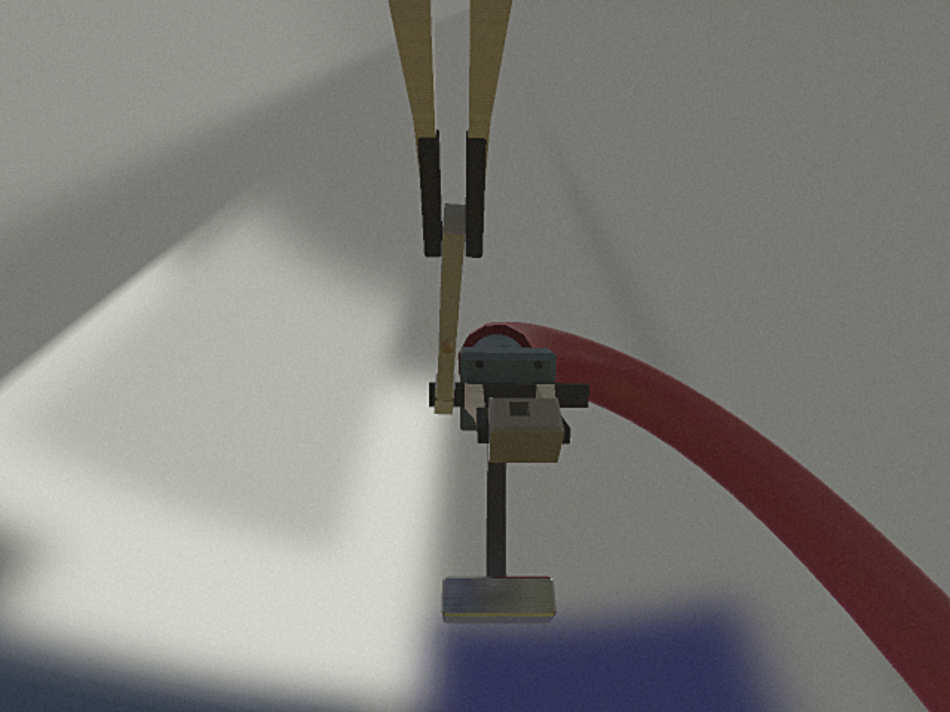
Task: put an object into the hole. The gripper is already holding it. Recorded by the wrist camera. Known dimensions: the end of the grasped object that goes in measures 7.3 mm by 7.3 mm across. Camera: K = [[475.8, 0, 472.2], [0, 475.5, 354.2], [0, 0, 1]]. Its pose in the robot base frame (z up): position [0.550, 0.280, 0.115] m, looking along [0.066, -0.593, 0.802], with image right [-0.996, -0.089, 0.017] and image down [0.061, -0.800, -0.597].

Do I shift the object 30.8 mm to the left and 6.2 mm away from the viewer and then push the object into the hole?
No. That move goes the wrong way. Tilt the object's tail end 4 degrees to the left and 4 degrees away from the viewer, pivoting on its tip. Move the object 30.8 mm to the right and 6.2 mm away from the viewer. Then slide it straight in.
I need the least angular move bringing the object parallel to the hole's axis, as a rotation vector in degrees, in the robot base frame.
[4, 0, -4]
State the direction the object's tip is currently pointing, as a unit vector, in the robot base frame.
[0.17, -0.97, 0.16]
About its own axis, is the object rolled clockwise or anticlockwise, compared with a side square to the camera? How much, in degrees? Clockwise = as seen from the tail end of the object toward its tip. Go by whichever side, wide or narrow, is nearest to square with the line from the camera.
0 degrees
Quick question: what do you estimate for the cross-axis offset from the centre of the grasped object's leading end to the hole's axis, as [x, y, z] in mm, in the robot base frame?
[-30.9, -2.9, 5.2]
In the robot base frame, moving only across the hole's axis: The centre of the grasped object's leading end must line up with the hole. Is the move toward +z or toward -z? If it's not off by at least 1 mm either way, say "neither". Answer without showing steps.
+z
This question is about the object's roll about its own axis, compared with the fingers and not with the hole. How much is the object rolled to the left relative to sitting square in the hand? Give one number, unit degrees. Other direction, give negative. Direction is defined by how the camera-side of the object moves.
0
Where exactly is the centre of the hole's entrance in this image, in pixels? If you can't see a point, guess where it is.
(519, 408)
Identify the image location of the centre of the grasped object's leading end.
(443, 407)
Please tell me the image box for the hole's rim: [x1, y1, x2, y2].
[509, 401, 530, 416]
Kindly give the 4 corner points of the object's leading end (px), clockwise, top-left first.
(435, 400), (453, 400), (452, 415), (434, 414)
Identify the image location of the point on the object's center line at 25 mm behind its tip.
(446, 365)
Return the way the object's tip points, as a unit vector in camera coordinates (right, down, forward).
[-0.08, 0.70, 0.71]
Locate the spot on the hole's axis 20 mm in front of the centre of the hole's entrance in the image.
(523, 374)
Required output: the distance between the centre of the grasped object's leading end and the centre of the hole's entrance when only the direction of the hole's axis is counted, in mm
5.5
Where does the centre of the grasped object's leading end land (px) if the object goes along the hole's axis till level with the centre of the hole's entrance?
(444, 416)
